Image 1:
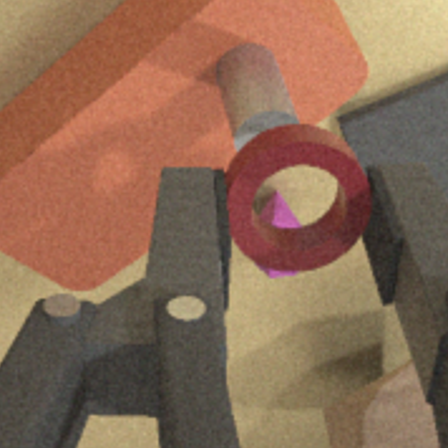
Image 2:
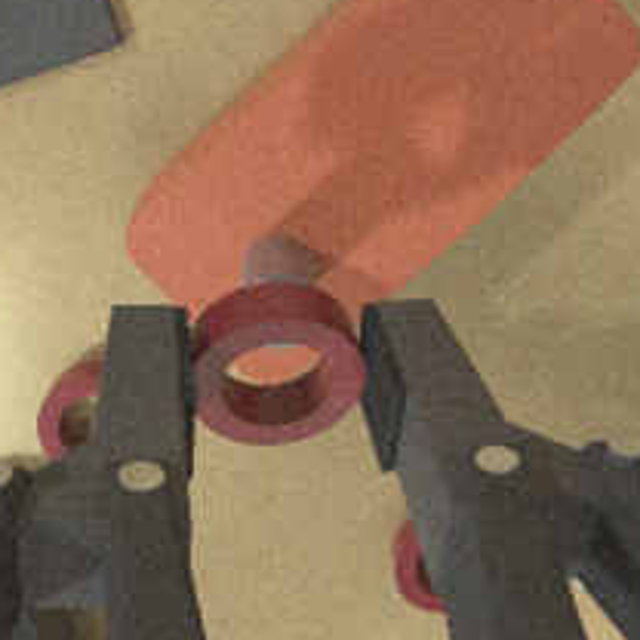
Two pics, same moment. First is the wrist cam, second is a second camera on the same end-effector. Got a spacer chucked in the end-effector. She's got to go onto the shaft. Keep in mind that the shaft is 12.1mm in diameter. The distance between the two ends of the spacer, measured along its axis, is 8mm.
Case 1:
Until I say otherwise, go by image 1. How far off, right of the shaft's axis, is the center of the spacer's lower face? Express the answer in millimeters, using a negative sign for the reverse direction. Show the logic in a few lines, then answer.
Leading end at [292, 187], shaft at [268, 137]
Gap along the axis ≈ 13.2 mm
Pushed straight on, it lands at [275, 136]
Its miss has a component of 7.3 px right
Scale that way ≈ 5.7 px/mm
Offset = 7.3 / 5.7 = 1.3 mm
Answer: +1.3
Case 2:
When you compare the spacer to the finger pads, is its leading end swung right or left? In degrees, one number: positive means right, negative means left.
0
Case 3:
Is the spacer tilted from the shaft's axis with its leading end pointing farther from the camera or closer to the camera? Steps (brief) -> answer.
Leading end at [292, 187]
10 mm back along its center line: [300, 214]
If it were straight, that would be at [307, 230]
The difference has a component of 14.4 px closer to the camera
At about 4.16 px/mm, that's 14.4 / 4.16 = 3.5 mm
Its tail end leans asin(3.5 / 10) = 20° that way, so its leading end points farther from the camera
Answer: farther
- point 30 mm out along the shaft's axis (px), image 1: [308, 263]
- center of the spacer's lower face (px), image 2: [270, 345]
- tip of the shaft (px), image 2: [279, 312]
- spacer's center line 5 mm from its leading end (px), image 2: [274, 370]
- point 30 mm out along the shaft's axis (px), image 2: [282, 398]
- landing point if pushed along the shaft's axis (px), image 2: [270, 311]
